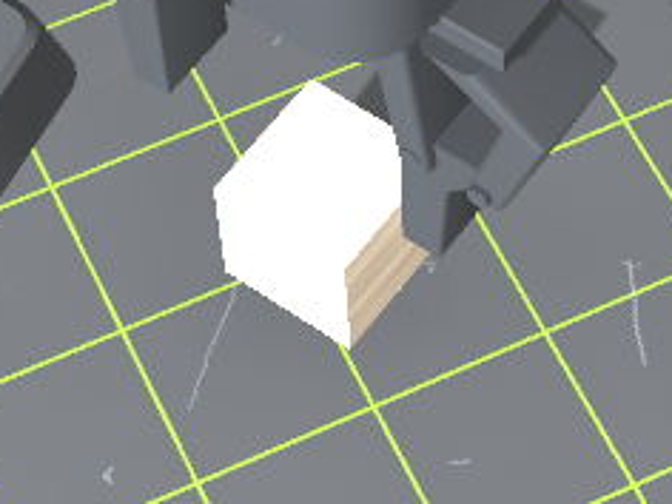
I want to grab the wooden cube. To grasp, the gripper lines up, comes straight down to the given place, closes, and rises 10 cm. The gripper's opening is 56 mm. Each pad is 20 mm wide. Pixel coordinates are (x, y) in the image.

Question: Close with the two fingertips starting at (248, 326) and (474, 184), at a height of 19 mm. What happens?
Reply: It's held firmly, and lifts cleanly.
